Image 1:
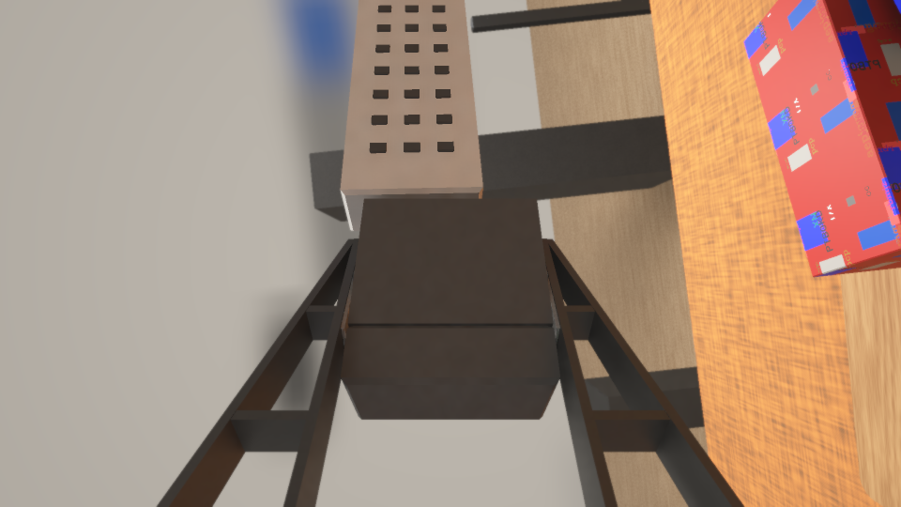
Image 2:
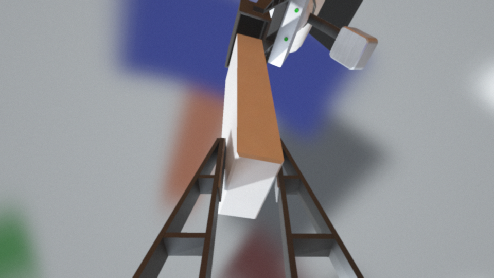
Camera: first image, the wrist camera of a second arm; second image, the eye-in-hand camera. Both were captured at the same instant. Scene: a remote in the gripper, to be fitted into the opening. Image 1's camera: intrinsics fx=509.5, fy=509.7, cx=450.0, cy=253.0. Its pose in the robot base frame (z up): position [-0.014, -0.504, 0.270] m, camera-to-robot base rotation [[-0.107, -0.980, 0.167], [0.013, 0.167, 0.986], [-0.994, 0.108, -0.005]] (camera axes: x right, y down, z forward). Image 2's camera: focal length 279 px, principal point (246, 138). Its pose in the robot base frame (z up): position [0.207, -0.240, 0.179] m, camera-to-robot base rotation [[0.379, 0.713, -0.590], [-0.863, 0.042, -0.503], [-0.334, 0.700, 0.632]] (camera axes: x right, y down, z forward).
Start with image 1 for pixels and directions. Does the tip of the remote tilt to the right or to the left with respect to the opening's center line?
Right
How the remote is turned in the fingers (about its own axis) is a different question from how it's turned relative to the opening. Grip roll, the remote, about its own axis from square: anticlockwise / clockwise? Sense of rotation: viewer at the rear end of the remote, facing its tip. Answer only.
Clockwise
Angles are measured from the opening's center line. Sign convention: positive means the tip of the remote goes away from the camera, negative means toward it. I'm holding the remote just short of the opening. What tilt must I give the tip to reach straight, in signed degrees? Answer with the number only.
-3
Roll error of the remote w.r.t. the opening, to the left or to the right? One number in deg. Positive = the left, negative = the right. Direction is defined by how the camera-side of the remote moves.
-1
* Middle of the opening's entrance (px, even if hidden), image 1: (450, 227)
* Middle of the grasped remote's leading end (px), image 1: (413, 212)
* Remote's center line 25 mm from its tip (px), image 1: (413, 151)
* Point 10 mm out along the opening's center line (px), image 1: (450, 201)
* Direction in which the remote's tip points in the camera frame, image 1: [0.04, 0.84, -0.54]
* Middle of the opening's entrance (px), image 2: (247, 45)
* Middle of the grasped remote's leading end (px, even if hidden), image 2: (242, 60)
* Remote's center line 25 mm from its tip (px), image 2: (243, 74)
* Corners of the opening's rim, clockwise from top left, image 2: (241, 14), (268, 22), (252, 72), (227, 65)
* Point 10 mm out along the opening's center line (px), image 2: (246, 49)
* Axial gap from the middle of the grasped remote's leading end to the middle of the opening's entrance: 5.9 mm
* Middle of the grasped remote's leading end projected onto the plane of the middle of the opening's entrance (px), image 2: (243, 57)
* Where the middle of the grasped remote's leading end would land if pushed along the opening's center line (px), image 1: (412, 227)
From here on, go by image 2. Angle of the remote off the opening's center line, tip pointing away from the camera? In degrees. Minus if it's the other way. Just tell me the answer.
-3
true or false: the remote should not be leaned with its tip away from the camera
false
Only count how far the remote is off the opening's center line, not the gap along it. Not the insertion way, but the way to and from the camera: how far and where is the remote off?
10.8 mm too far from the camera
